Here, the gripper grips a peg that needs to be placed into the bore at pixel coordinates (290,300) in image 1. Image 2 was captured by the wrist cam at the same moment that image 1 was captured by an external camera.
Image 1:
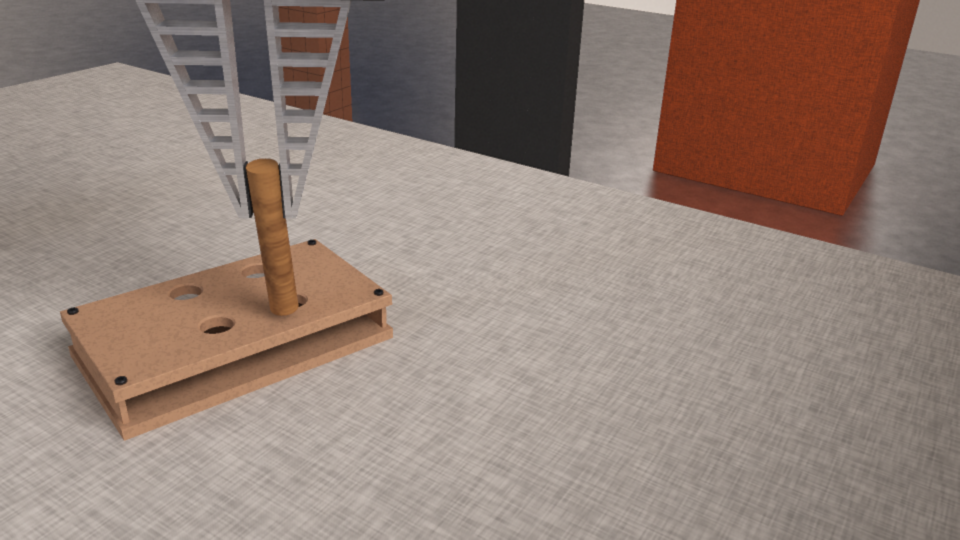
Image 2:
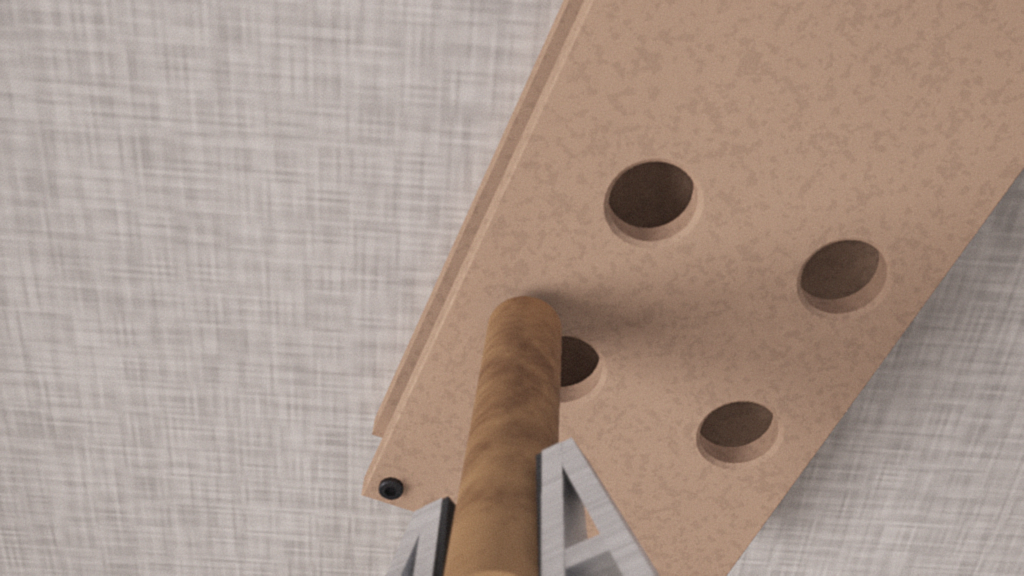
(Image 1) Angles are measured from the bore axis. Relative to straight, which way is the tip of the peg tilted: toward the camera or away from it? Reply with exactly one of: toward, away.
away
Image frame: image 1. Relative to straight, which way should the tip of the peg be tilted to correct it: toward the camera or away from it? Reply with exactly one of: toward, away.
toward
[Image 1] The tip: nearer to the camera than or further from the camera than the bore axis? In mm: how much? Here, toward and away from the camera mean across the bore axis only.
nearer, 15.8 mm
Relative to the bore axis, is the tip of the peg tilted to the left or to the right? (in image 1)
right
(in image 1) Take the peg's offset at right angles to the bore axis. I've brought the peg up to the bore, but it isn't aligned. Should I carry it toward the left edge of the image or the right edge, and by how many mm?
The right edge, 3.6 mm
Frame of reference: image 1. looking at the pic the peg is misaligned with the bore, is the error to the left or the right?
to the left
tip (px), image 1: [284, 306]
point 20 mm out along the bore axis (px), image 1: [287, 268]
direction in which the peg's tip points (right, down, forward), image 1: [-0.02, 0.81, 0.59]
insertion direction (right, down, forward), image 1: [-0.03, 0.88, 0.47]
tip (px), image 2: [524, 330]
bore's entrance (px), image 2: [561, 372]
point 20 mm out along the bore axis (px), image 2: [565, 430]
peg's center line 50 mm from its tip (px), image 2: [511, 463]
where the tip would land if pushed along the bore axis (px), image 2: [524, 316]
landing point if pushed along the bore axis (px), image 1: [285, 315]
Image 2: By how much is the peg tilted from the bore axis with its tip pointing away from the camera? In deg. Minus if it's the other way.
7
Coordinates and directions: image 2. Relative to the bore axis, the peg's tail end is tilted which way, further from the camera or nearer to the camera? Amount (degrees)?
nearer, 7°
